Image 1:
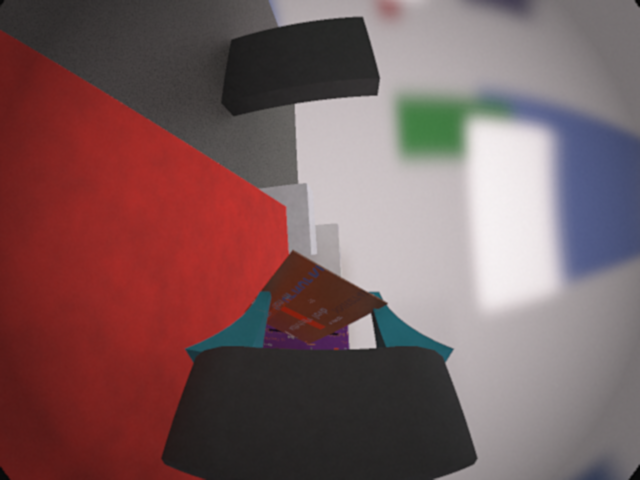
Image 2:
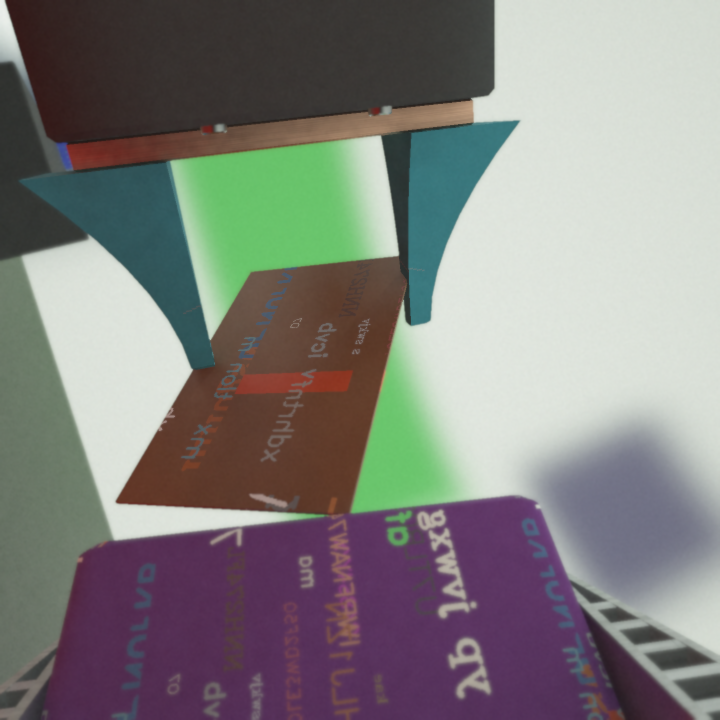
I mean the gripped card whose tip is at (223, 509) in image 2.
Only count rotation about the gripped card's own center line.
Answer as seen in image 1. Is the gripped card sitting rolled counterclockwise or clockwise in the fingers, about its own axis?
clockwise

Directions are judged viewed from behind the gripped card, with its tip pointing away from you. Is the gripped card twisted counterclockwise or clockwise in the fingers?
clockwise
